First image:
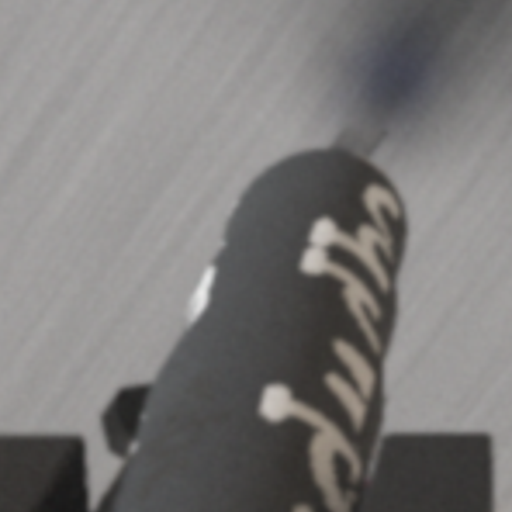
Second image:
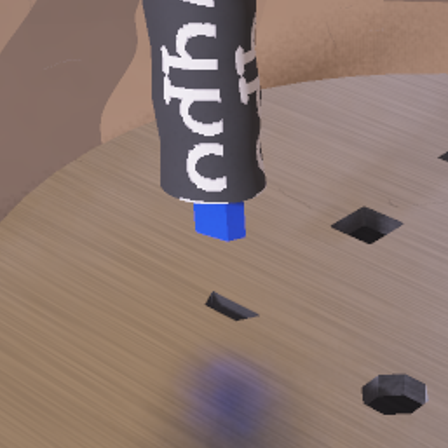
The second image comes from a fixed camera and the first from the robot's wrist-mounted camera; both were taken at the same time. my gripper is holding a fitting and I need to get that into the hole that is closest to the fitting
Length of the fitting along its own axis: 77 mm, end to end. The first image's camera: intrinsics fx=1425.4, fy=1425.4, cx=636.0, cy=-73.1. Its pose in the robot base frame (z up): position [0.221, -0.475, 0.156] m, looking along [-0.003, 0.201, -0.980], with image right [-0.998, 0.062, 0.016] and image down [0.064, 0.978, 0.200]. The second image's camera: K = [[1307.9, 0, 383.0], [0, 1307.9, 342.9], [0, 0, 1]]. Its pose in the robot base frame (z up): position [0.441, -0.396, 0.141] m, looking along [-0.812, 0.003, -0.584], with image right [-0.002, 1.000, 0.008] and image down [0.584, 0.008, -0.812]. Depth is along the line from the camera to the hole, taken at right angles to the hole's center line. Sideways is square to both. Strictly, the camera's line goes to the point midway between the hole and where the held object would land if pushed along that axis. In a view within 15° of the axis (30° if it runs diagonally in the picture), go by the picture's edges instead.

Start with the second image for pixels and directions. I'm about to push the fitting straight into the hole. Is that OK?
No. Tilt the fitting's tail end 5.2 degrees towards the camera, pivoting on its tip. Turn it 7.2 degrees clockwise, as seen from its tail end. Shift the fitting 0.9 mm right and 1.5 mm towards the camera. Then slide it straight in.
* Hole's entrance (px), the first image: (341, 164)
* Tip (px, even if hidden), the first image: (326, 205)
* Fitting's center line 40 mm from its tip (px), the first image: (262, 424)
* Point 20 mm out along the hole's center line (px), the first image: (300, 243)
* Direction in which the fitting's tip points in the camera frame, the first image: [-0.11, -0.18, 0.98]
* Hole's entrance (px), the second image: (228, 307)
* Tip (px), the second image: (217, 234)
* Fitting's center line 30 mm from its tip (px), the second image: (203, 60)
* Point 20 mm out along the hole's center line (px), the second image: (220, 207)
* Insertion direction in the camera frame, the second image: [-0.01, 0.81, 0.58]
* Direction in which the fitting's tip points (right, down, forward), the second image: [0.01, 0.86, 0.51]
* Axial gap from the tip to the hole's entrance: 14.1 mm
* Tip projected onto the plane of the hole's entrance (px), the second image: (222, 303)
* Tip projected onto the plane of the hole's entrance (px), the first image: (352, 153)

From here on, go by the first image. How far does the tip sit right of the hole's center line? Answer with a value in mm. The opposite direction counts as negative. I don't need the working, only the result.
0.5
